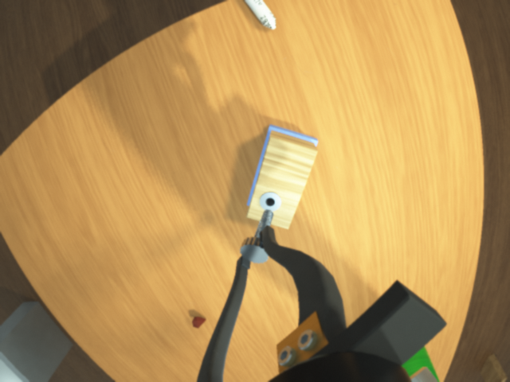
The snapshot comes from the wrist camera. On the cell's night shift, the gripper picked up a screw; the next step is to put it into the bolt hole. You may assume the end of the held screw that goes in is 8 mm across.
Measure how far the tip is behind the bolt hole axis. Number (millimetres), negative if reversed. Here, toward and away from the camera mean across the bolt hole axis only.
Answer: -6.4

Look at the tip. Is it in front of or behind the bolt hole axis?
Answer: in front

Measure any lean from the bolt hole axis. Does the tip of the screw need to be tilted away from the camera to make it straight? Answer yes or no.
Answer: yes

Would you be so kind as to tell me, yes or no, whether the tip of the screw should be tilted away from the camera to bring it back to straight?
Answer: Yes

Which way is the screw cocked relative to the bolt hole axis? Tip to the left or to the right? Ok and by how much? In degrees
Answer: 8 degrees right

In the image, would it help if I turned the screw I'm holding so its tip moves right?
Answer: No
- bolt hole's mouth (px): [270, 202]
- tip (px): [268, 213]
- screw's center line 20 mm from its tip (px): [261, 232]
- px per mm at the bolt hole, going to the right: 1.2
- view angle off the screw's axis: 45 degrees
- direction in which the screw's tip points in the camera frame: [0.27, -0.61, 0.74]
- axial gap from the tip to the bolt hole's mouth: 30.6 mm
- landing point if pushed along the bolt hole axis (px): [271, 195]
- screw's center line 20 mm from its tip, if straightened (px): [266, 227]
